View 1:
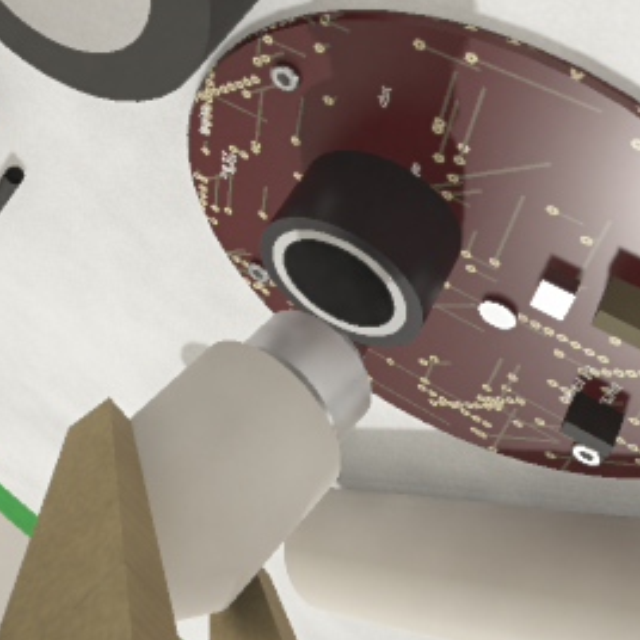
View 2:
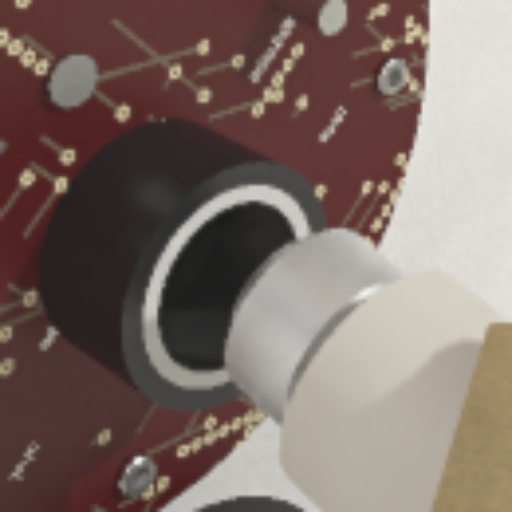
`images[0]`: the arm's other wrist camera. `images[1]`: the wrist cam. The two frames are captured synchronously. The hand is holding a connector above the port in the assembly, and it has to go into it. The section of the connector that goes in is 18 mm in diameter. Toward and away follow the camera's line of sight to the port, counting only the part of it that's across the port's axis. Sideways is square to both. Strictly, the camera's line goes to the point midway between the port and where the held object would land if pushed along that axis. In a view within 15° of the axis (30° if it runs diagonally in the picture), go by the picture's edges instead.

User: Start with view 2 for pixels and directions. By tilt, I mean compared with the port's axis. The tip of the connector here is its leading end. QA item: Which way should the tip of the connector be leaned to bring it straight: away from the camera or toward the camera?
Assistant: The tip should be leaned 9.4° away from the camera.
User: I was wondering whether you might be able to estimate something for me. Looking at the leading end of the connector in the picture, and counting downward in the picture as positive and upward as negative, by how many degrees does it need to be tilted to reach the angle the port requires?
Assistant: +9.3°
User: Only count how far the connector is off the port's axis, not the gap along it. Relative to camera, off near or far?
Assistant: Near
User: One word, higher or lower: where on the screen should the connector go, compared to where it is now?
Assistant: lower
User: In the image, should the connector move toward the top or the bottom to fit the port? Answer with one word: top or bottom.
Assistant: bottom
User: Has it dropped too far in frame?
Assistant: No
